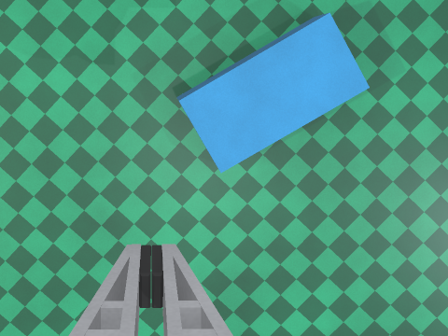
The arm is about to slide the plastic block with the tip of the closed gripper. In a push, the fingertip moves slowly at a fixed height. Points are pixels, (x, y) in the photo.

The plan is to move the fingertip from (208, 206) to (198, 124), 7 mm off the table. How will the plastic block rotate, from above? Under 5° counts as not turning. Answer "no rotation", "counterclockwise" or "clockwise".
clockwise
